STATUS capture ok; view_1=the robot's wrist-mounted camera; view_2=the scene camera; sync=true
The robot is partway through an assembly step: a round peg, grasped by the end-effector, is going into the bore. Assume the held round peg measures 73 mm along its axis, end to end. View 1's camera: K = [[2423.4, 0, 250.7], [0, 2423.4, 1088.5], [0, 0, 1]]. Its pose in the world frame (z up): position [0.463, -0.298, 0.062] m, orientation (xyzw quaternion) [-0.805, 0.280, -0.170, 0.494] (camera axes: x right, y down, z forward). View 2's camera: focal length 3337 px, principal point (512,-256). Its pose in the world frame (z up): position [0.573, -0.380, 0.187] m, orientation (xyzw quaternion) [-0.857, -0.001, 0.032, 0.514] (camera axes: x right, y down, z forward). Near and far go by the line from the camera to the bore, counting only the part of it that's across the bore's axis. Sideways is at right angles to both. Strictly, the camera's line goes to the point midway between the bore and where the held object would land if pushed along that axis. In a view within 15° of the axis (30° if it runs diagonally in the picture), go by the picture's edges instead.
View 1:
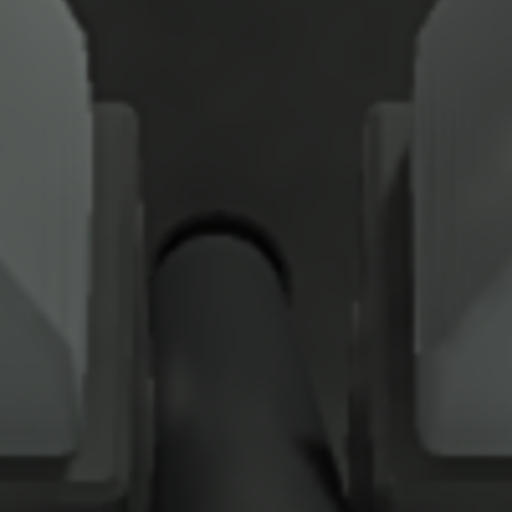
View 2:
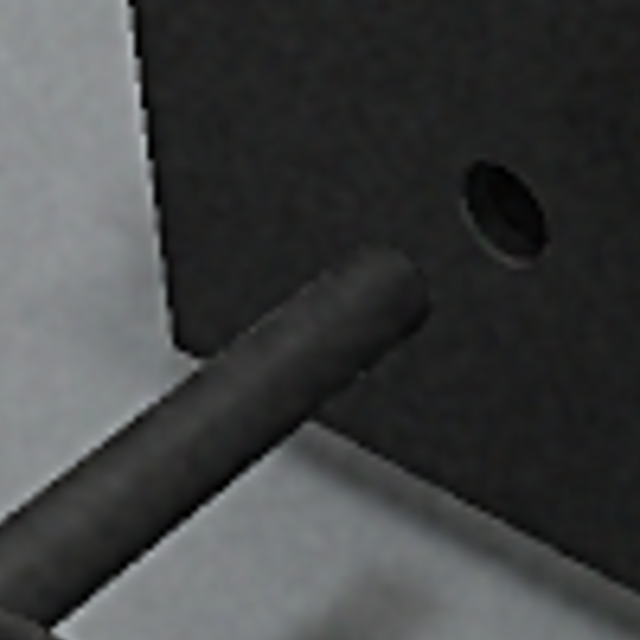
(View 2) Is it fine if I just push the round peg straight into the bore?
Not yet. Shift the round peg 1 mm toward the bottom of the picture and 1 mm to the far side. Then push it straight in.
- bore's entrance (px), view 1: (218,289)
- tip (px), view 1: (215,304)
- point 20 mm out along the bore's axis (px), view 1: (213,348)
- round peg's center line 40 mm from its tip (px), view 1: (240,461)
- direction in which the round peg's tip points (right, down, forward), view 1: [-0.04, -0.45, 0.89]
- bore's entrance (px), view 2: (501,215)
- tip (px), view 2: (393,283)
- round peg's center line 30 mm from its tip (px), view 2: (106,512)
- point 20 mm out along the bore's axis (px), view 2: (320,350)
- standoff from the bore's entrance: 12 mm
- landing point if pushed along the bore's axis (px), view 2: (501,203)
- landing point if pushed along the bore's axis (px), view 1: (218,272)
